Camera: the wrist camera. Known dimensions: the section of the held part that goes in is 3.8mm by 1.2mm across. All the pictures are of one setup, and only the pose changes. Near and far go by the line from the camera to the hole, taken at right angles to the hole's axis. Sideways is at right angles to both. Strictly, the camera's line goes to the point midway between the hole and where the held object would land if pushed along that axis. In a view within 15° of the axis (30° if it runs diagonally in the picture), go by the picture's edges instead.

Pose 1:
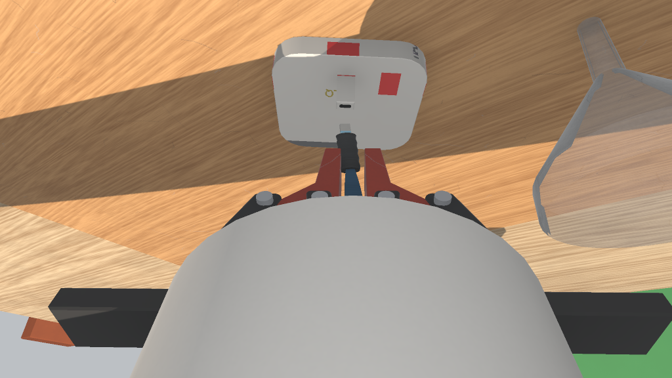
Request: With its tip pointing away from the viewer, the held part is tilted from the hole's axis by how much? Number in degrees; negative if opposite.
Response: 2
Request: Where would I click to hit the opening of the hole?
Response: [345, 106]

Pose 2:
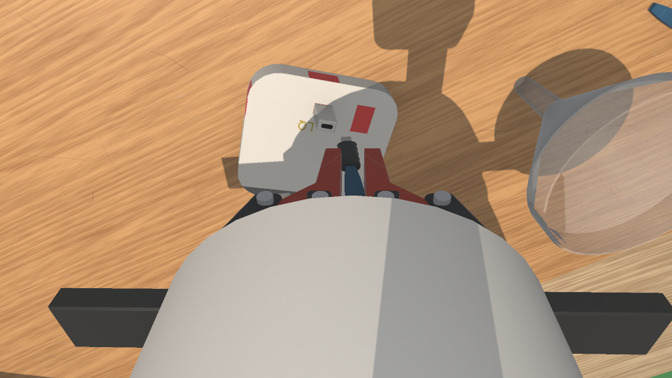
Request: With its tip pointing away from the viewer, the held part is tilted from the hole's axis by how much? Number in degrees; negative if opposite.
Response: 2
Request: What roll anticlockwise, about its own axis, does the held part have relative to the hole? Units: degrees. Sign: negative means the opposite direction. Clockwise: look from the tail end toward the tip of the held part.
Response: 16
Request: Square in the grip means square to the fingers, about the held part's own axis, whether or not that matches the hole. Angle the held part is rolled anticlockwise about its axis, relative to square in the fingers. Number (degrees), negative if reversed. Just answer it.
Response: 1
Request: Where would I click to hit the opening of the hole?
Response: [327, 126]

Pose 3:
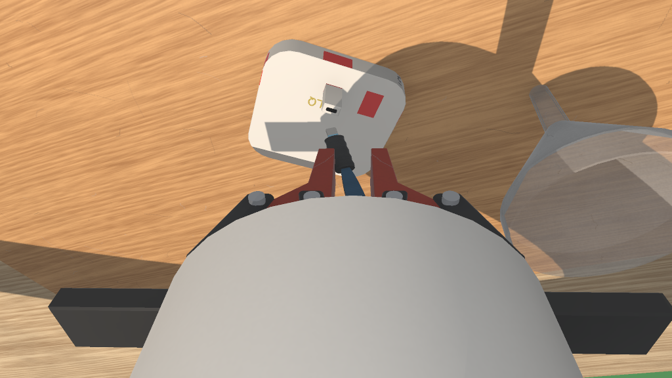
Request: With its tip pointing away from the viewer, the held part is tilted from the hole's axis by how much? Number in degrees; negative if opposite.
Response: -4
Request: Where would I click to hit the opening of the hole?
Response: [331, 110]

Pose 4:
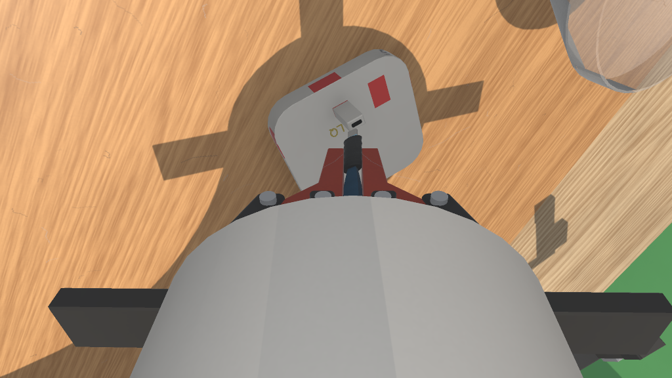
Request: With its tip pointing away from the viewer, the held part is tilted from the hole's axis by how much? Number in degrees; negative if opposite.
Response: 9
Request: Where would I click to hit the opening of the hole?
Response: [356, 123]

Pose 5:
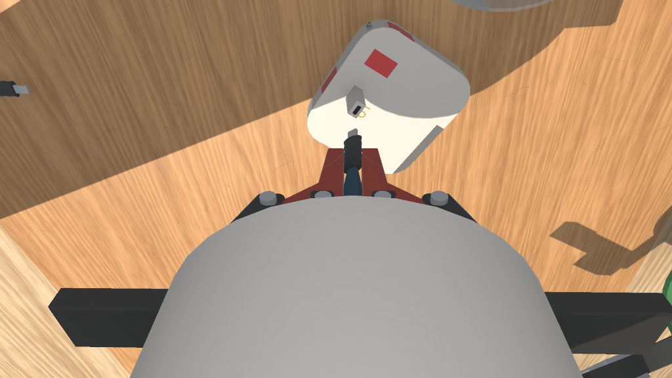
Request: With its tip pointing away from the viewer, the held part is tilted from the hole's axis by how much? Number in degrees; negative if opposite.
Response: -6
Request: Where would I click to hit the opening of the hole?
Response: [356, 110]

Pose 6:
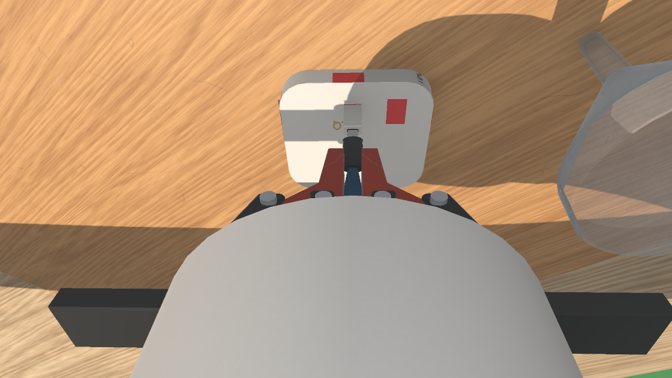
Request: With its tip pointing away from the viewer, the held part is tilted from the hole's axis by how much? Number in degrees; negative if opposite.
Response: 0
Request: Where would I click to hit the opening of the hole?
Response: [352, 130]

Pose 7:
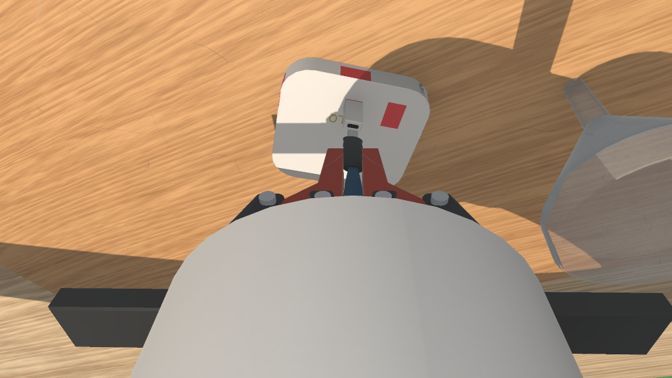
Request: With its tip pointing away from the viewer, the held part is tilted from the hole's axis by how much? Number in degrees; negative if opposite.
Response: 0
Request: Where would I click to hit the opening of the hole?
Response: [352, 126]

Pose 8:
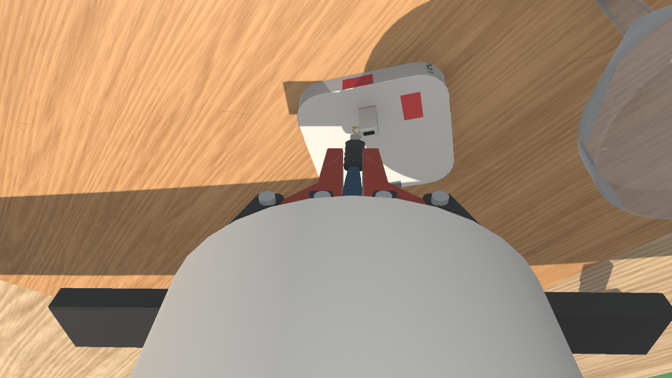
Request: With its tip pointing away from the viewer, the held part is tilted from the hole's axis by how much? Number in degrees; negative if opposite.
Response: 7
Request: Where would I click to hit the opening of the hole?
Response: [368, 133]
